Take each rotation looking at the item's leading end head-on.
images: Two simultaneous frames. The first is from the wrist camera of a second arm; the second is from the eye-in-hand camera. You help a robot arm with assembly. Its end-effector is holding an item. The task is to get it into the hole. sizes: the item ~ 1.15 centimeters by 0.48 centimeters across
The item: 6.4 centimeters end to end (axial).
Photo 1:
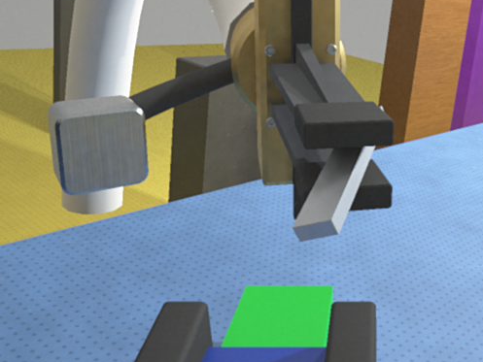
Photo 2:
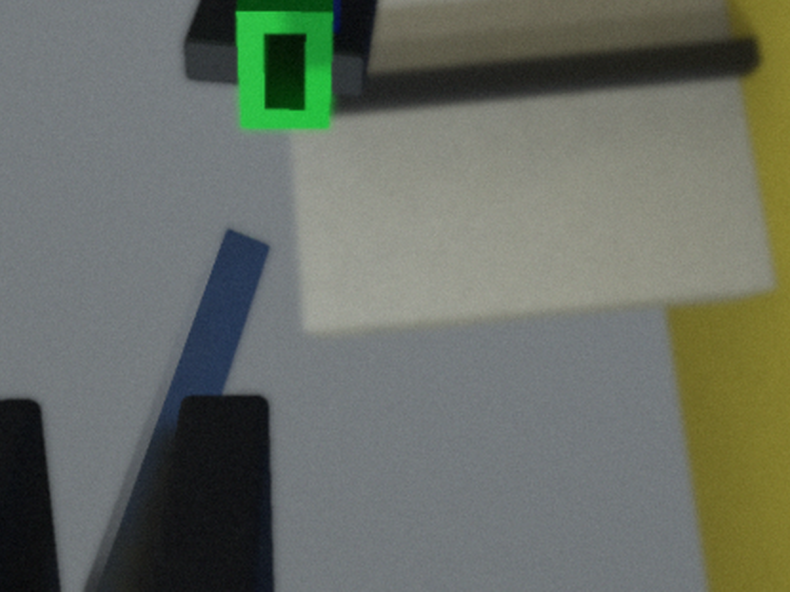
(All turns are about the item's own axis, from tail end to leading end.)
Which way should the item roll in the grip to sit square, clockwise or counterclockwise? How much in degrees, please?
Clockwise, 20°
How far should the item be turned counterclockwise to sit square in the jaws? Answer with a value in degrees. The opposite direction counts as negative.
-20
